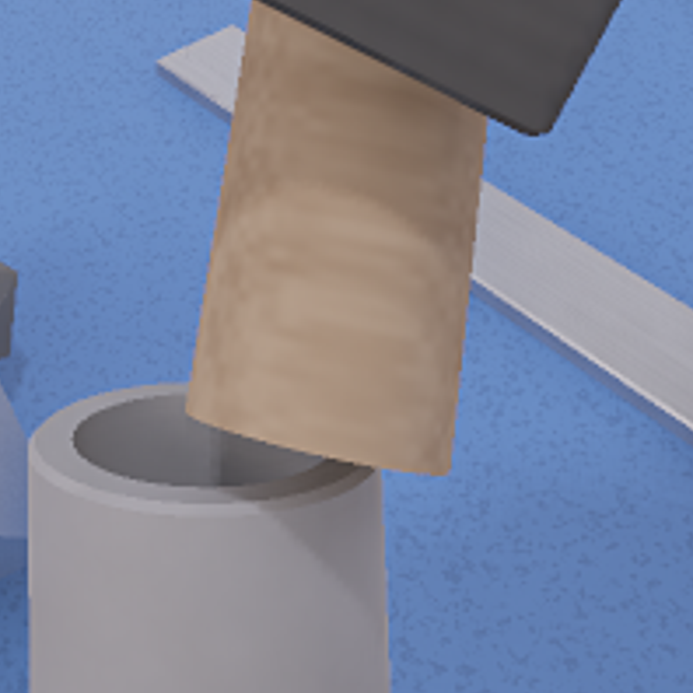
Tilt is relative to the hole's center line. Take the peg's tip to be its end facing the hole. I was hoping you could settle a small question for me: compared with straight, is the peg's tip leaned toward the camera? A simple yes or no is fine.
Yes
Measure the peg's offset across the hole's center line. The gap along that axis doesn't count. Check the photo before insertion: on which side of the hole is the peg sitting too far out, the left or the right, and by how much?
The right, 5.5 mm
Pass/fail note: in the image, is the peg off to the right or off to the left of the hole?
Off to the right
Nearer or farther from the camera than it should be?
nearer
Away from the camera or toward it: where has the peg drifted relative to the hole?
Toward it
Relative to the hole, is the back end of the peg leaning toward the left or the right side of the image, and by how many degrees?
Toward the right side, 11 degrees
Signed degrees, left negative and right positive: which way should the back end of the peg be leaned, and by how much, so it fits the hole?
-11°
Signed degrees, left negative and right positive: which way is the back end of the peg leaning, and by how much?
+11°
